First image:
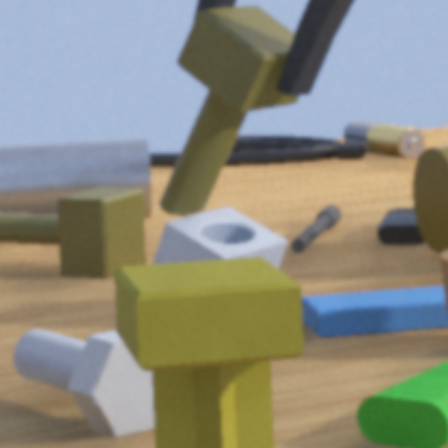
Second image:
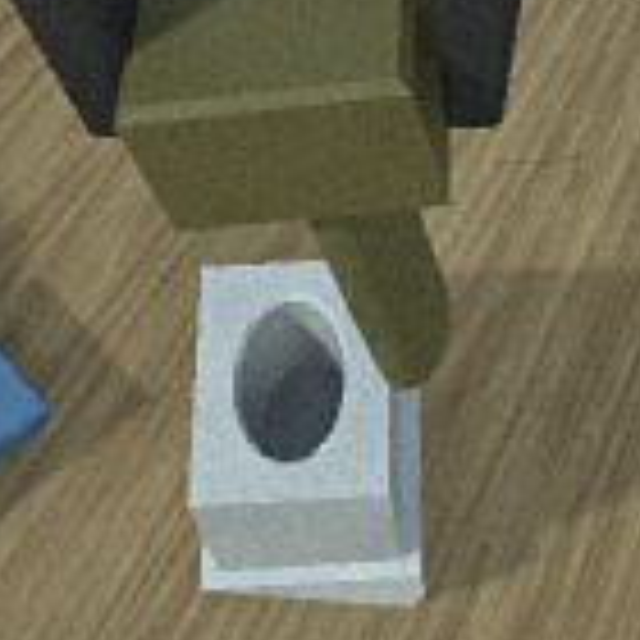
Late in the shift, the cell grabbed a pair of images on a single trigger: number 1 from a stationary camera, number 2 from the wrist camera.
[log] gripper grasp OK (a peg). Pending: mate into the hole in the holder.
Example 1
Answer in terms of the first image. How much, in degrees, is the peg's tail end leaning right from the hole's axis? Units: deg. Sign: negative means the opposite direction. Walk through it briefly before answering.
Leading end at (181, 206)
50 mm back along its center line: (251, 49)
If it were straight, that would be at (234, 37)
The difference has a component of 19.9 px right
At about 3.8 px/mm, that's 19.9 / 3.8 = 5.2 mm
Its tail end leans asin(5.2 / 50) = 6° that way, so its leading end points left
Answer: 6
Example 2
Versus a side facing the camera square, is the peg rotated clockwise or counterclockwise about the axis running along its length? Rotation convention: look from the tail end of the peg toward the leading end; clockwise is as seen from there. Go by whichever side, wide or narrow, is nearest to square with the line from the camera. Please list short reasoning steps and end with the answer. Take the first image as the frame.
Across its leading end, its midline runs from (171, 198) to (191, 215)
Square to the camera, that would run from (168, 200) to (195, 212)
So it's rolled about 32° clockwise
Answer: Clockwise
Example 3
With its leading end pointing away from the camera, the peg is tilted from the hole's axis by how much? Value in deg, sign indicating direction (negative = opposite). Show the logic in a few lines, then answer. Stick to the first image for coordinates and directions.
Leading end at (181, 206)
50 mm back along its center line: (251, 49)
If it were straight, that would be at (234, 37)
The difference has a component of 5.0 px closer to the camera
At about 1.07 px/mm, that's 5.0 / 1.07 = 4.7 mm
Its tail end leans asin(4.7 / 50) = 5° that way, so its leading end points farther from the camera
Answer: 5
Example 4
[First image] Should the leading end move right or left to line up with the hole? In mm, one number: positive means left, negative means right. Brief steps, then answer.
Leading end at (181, 206), hole at (227, 231)
Gap along the axis ≈ 1.8 mm
Pushed straight in, it lands at (179, 212)
Its miss has a component of 51.4 px left
Scale that way ≈ 3.69 px/mm
Offset = 51.4 / 3.69 = 13.9 mm
Answer: -13.9
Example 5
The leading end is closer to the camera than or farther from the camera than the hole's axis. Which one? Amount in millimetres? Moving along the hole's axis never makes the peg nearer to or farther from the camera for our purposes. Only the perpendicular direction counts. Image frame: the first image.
2.7 mm farther
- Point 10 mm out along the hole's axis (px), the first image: (238, 198)
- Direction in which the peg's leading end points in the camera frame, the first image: [-0.37, 0.86, 0.35]
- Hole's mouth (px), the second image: (291, 376)
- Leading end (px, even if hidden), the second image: (410, 322)
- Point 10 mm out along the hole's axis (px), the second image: (278, 332)
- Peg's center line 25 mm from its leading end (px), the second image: (357, 197)
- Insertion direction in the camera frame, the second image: [0.02, 0.56, 0.83]
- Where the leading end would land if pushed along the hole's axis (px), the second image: (411, 330)
